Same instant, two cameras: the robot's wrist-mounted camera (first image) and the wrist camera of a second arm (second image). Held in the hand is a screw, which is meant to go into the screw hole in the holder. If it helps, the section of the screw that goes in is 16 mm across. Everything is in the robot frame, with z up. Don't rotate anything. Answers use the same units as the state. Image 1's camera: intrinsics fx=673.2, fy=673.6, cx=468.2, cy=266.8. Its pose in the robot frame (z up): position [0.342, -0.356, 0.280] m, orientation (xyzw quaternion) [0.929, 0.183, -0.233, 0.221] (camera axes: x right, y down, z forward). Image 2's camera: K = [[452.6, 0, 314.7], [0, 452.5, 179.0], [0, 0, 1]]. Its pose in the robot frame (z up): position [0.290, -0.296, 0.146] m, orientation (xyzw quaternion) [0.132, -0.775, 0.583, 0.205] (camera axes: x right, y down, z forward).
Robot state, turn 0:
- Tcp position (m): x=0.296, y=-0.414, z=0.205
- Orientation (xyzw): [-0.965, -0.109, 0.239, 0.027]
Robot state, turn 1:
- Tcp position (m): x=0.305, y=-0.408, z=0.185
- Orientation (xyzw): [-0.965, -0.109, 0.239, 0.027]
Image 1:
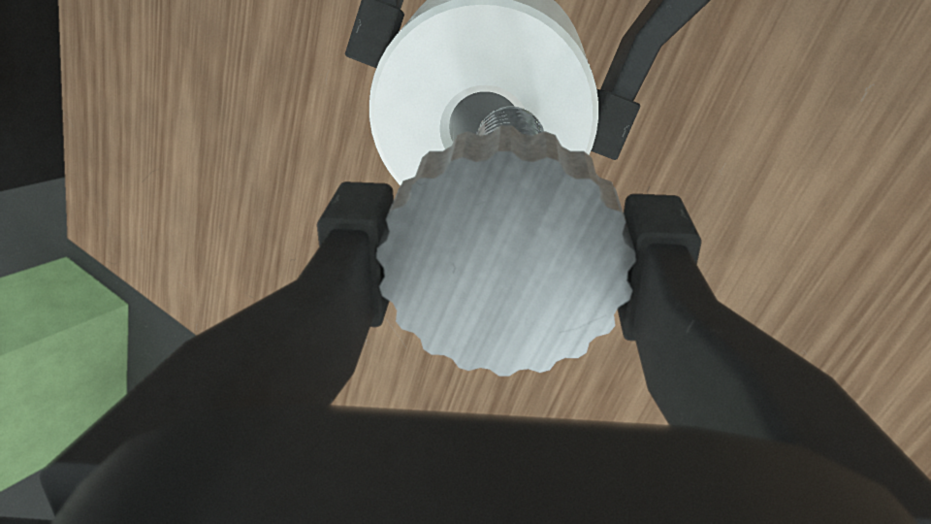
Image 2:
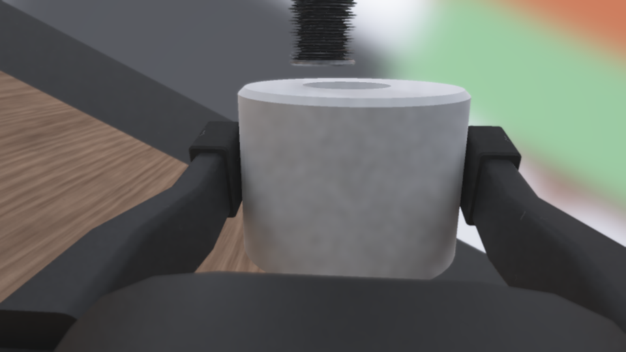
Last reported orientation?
[-0.965, -0.109, 0.239, 0.027]
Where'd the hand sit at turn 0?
x=0.296, y=-0.414, z=0.205
